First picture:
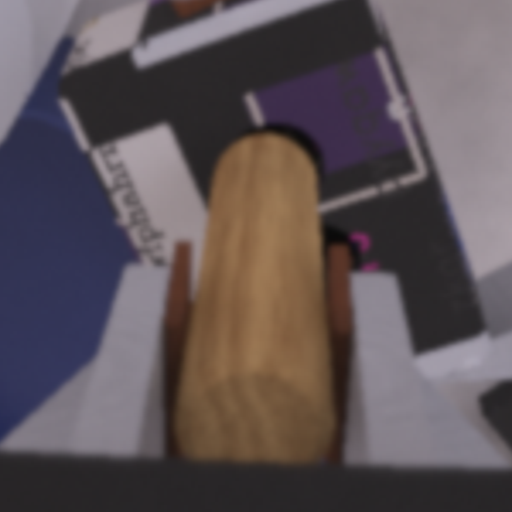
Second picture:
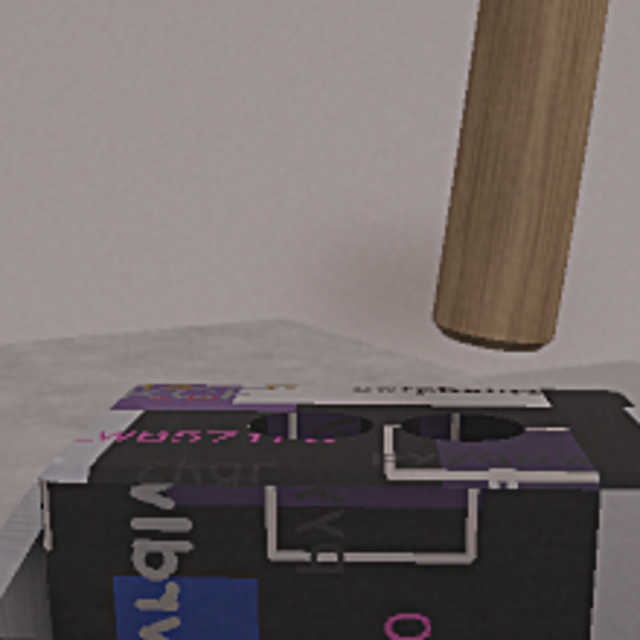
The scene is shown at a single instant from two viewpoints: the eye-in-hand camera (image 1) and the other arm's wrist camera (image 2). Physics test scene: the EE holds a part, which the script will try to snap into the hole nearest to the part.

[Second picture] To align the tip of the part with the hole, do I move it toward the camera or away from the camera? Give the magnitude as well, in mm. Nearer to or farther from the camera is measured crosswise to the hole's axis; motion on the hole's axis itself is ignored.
Toward, 0.7 mm

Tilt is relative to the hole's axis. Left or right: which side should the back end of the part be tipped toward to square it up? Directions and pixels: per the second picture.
Left

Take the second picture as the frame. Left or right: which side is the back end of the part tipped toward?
Right

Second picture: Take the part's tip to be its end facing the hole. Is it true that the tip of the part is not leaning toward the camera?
Yes

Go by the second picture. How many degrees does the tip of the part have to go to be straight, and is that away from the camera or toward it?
2°, toward the camera
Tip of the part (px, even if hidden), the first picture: [265, 180]
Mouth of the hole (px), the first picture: [276, 167]
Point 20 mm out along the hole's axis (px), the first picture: [274, 230]
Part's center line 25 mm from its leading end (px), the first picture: [262, 241]
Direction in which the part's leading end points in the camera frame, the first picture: [0.01, -0.36, 0.93]
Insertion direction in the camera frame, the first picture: [0.01, -0.48, 0.88]
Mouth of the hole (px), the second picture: [462, 426]
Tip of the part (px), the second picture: [490, 340]
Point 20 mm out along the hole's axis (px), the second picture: [467, 250]
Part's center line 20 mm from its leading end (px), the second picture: [519, 164]
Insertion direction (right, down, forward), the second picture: [-0.01, 0.97, 0.25]
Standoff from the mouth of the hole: 10.0 mm
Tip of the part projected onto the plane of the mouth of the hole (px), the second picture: [488, 426]
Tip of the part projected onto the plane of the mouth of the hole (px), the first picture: [266, 151]
